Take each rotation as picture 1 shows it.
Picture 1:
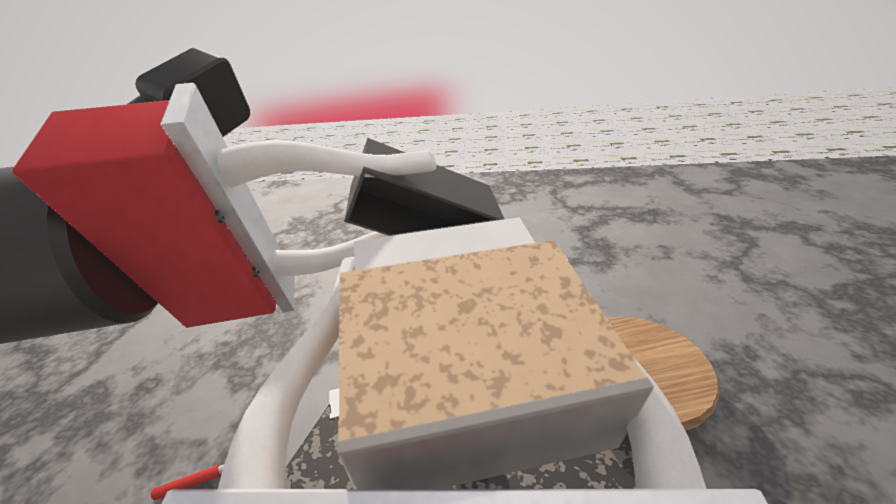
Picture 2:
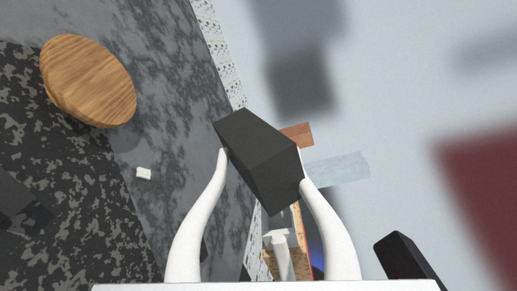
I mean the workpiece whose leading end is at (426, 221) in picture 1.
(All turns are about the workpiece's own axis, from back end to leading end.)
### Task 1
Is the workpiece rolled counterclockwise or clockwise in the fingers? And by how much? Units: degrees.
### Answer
26° clockwise
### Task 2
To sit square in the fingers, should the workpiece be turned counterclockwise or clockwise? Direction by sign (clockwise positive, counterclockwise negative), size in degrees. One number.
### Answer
-26
